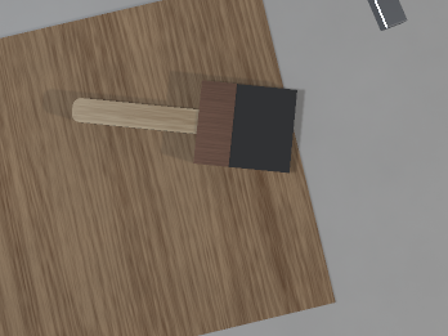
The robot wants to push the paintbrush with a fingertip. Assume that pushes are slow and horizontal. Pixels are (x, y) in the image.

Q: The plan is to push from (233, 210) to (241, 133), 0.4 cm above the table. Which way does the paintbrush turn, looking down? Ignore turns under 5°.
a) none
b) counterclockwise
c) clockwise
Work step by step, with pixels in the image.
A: In the image, it goes mostly up.
The center of mass is at (209, 123).
The push's line passes right of the center of mass.
Pushing up, right of the center of mass, turns it counterclockwise.
Answer: b
